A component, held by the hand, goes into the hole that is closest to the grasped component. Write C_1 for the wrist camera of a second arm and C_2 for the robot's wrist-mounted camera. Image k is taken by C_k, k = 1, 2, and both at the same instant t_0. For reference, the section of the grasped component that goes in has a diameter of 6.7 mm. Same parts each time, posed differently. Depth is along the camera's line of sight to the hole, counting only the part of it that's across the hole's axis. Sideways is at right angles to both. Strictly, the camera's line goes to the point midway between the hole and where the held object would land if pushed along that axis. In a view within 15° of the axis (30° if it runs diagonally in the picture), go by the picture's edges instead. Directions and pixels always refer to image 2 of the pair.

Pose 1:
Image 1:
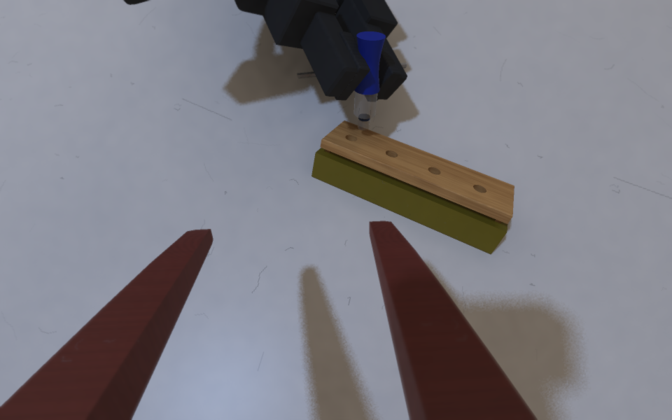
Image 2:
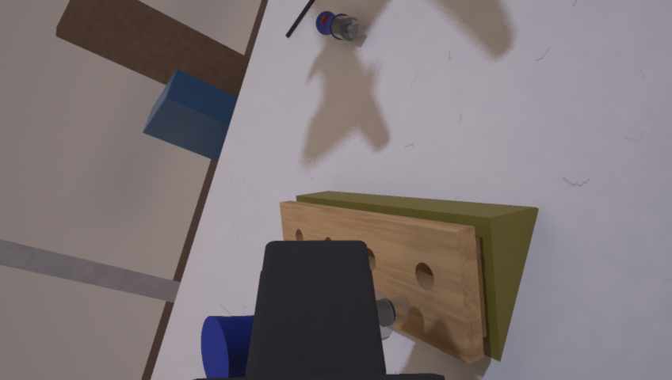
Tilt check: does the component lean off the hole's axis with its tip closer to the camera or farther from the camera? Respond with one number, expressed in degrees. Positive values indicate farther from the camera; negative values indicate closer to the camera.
9

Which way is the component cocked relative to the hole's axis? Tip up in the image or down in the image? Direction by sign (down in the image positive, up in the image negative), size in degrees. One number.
3

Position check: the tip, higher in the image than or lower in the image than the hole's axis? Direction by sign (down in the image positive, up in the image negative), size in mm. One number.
6

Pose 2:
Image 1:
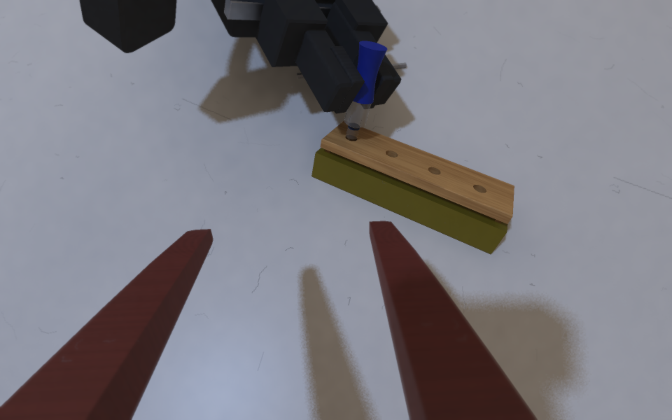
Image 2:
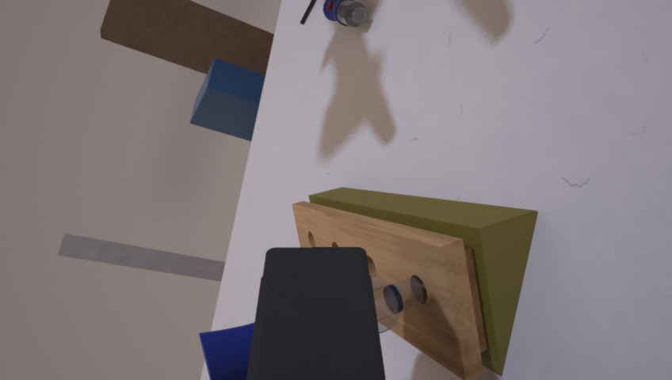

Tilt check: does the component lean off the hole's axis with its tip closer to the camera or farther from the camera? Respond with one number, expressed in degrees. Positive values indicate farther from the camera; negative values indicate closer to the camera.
0

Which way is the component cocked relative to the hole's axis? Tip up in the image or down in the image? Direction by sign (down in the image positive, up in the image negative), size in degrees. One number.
0

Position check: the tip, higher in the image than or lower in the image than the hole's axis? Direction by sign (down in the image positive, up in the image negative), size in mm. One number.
0

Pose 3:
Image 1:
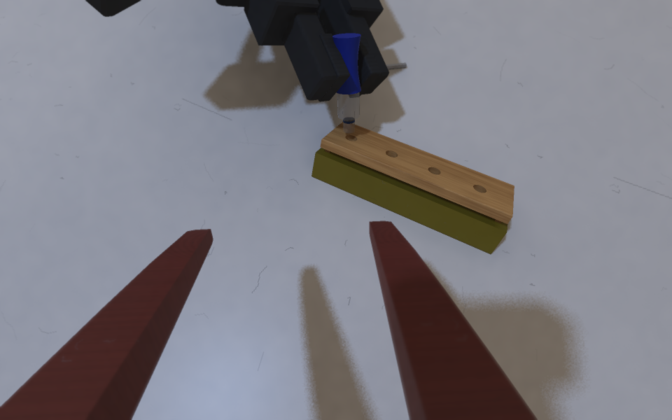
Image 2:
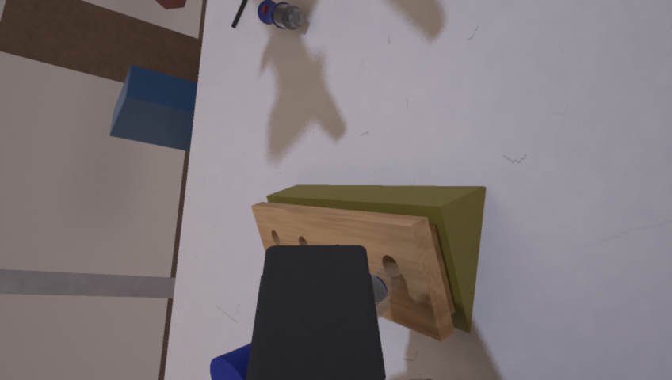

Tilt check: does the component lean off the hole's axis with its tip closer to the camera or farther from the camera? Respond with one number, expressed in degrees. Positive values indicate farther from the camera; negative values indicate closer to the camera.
13

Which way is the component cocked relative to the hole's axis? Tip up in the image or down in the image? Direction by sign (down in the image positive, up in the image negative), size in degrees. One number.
-5

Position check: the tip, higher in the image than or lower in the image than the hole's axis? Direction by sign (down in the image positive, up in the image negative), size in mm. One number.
2

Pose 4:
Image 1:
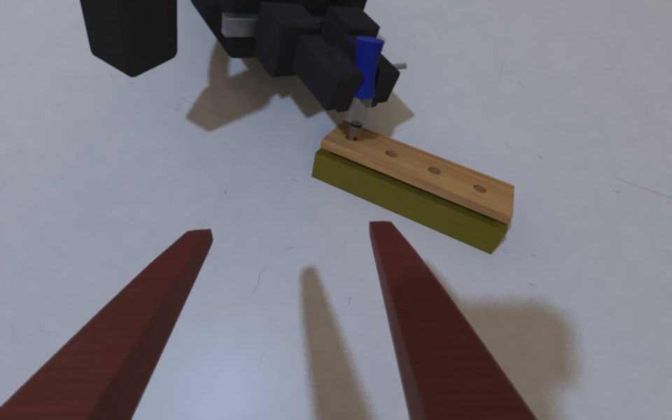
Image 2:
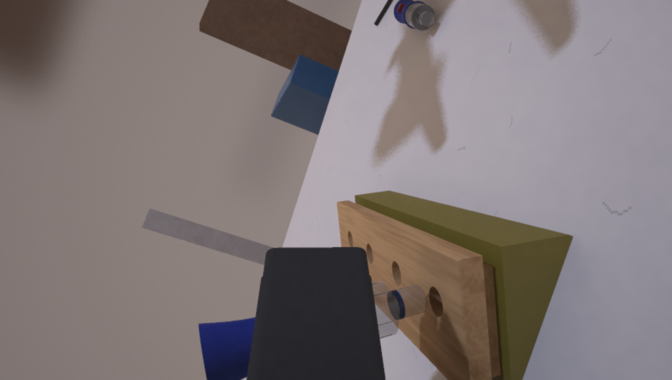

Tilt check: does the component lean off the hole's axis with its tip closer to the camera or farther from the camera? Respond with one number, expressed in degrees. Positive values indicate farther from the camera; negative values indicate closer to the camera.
4

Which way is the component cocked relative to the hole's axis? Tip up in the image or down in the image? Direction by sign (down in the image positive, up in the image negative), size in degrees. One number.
-4

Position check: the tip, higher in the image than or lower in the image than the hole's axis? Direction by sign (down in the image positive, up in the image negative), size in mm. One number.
-2

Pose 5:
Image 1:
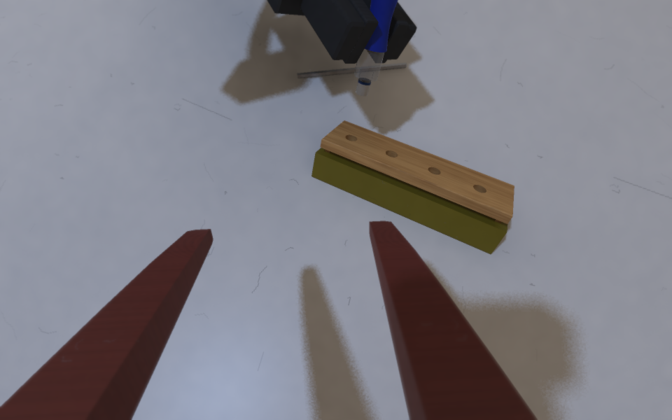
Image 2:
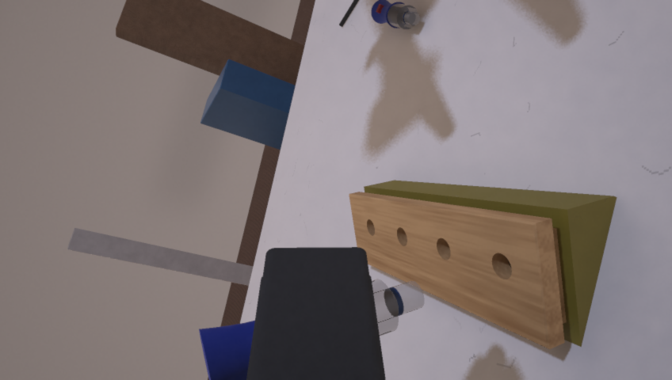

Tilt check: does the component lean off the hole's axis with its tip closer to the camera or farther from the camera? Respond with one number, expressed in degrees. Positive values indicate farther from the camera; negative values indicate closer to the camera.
0

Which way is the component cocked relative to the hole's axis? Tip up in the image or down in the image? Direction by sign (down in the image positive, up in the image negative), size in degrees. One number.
0

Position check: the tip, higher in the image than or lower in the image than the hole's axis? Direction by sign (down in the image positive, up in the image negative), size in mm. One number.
0

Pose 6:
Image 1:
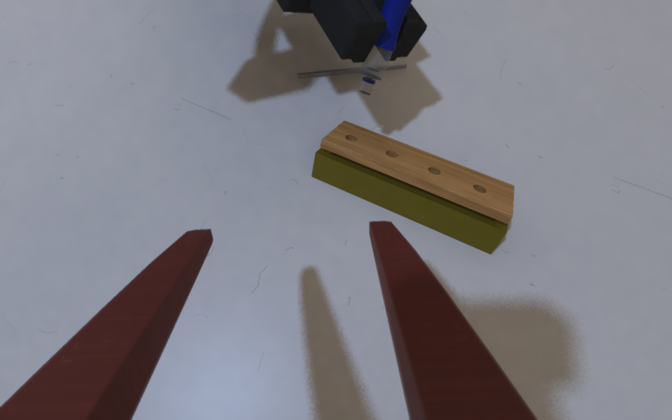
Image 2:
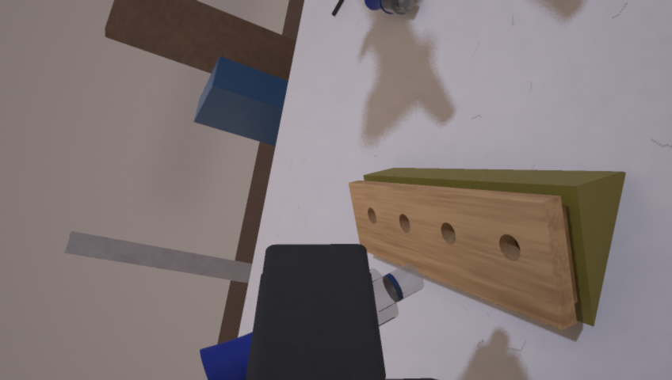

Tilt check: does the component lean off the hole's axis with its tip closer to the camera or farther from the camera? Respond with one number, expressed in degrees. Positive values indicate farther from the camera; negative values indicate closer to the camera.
-7

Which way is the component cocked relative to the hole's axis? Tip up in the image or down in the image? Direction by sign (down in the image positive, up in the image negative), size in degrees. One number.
-7

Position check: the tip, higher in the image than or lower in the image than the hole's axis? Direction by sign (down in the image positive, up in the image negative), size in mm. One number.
-1
